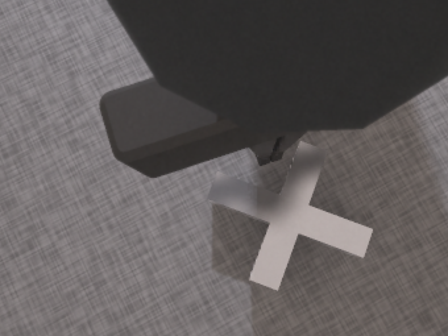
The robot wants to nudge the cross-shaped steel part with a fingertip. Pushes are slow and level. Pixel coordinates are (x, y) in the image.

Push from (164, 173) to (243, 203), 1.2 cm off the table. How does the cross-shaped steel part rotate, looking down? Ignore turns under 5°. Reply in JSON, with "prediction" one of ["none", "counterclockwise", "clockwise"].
{"prediction": "none"}
